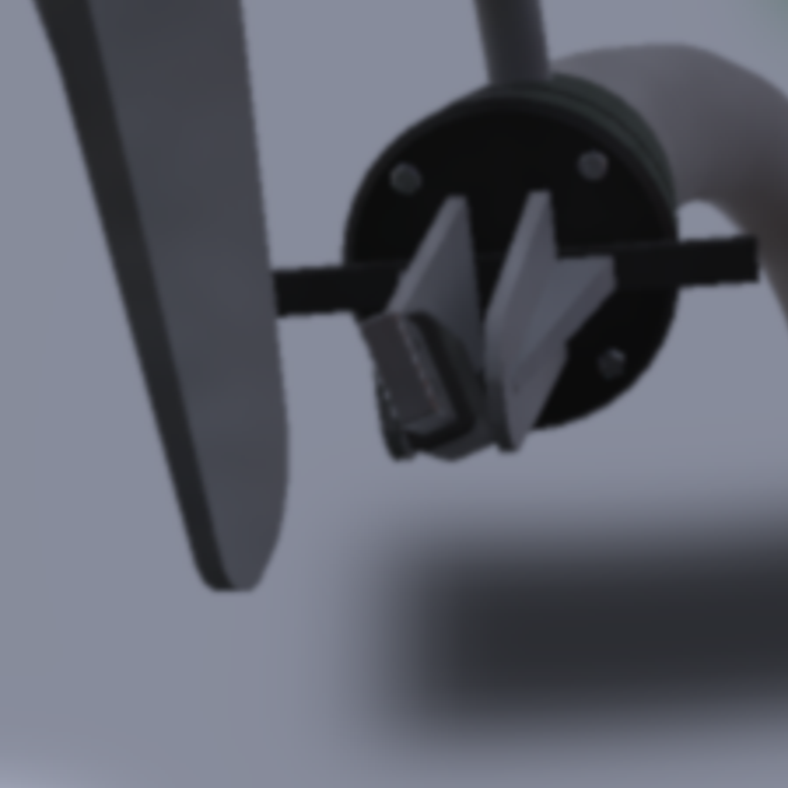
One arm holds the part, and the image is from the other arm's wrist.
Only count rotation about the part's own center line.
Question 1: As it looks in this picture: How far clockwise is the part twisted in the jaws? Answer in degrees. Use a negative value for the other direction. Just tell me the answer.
-19
